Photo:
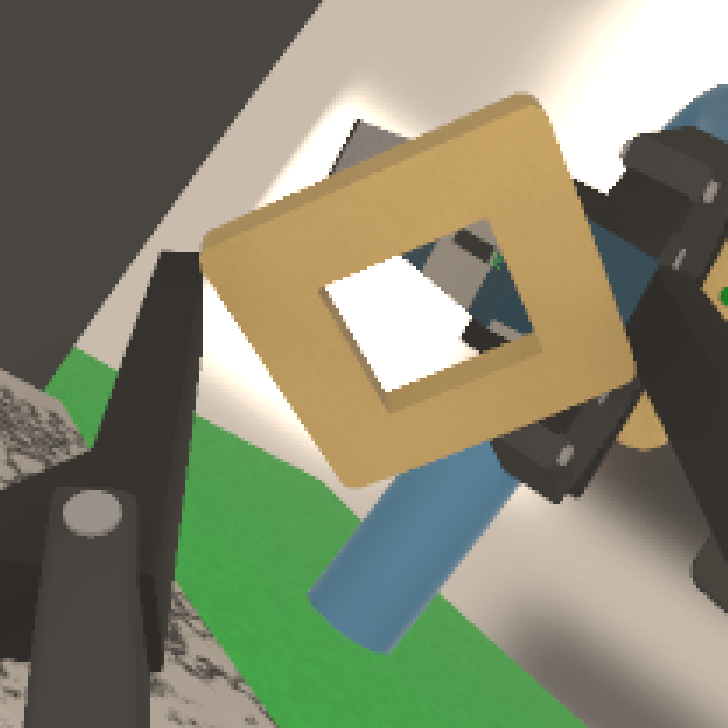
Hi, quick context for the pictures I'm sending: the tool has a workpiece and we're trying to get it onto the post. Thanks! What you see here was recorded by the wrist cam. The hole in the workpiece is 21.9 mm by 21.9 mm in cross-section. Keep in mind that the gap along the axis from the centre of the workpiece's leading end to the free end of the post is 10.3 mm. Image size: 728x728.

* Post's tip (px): (577, 294)
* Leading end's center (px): (430, 301)
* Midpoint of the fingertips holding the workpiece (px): (432, 311)
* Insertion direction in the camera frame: [-0.16, -0.22, 0.96]
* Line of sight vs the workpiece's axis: 34.4 degrees
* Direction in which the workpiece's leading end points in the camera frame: [0.00, -0.50, 0.87]
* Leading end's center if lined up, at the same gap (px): (610, 314)
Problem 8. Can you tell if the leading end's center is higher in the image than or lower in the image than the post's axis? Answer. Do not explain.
Higher
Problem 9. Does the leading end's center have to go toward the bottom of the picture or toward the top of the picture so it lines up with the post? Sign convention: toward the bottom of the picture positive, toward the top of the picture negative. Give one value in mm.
3
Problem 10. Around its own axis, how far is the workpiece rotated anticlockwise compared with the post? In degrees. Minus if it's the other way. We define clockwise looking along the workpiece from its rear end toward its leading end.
-33.9
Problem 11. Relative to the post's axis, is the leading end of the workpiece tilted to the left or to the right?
Right
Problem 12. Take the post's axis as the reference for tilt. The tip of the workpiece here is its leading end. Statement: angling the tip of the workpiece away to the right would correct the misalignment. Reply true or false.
false
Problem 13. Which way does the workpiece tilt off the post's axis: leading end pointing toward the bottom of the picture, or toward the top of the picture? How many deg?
16.8 degrees up
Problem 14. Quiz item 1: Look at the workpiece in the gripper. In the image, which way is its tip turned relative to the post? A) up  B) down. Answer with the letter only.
A
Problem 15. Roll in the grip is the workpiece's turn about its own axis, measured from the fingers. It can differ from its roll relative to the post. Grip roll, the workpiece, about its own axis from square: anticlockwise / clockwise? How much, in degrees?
29.6 degrees anticlockwise
